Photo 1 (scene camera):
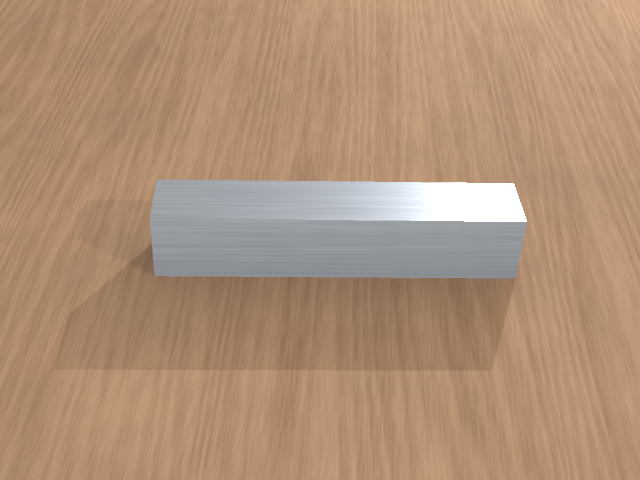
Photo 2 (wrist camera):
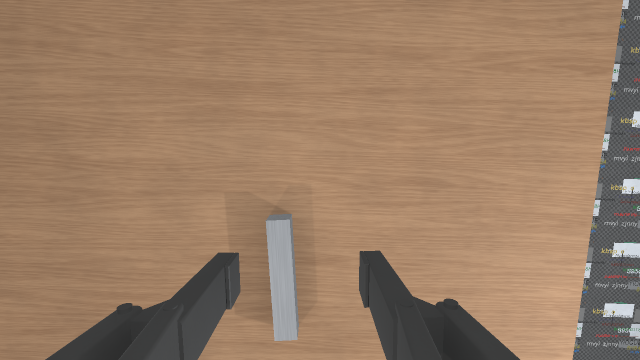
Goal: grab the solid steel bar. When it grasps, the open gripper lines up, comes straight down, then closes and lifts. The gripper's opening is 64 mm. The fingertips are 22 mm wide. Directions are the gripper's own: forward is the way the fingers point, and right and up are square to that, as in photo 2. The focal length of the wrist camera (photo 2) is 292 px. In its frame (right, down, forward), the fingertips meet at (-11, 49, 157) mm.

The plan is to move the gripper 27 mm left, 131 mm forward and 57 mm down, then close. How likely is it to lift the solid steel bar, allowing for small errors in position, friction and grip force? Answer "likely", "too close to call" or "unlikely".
likely
